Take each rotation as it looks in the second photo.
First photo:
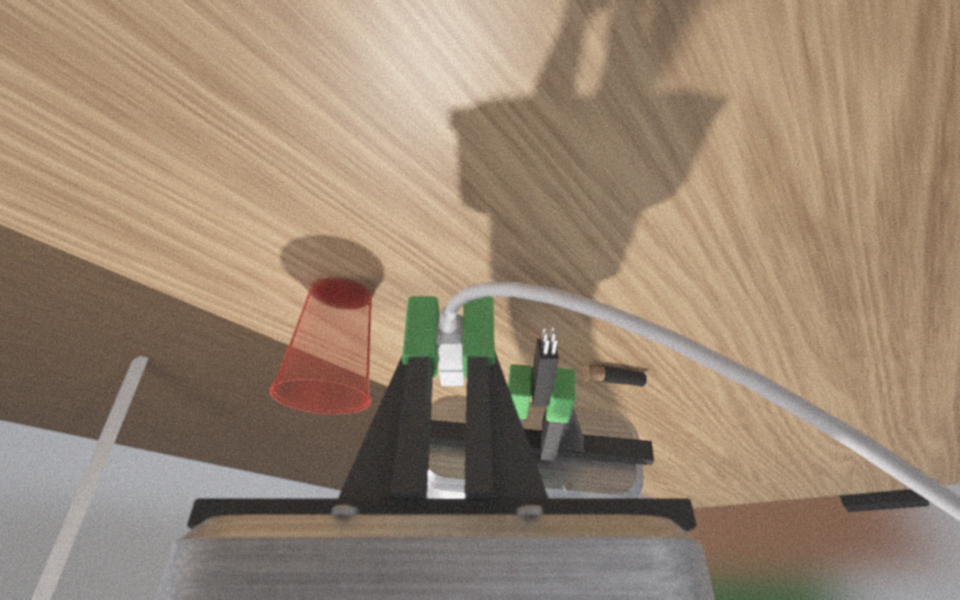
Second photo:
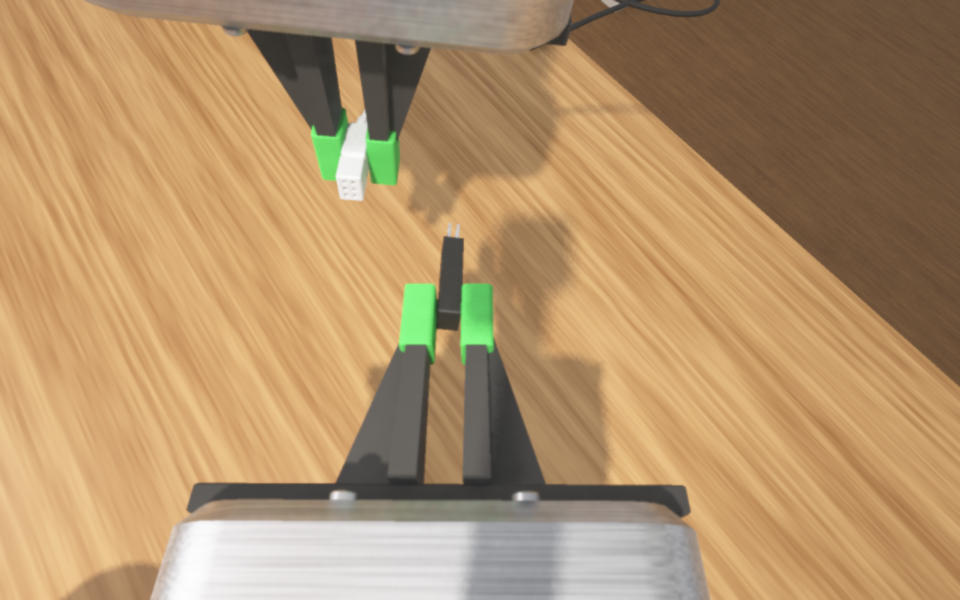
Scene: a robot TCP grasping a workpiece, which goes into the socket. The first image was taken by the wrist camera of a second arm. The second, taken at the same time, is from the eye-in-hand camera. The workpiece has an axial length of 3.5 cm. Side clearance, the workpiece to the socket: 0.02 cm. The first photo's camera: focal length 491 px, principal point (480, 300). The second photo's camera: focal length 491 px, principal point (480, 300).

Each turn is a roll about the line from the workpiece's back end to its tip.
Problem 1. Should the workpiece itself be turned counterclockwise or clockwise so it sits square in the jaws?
counterclockwise

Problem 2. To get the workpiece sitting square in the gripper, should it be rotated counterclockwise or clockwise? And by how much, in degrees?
counterclockwise, 9°
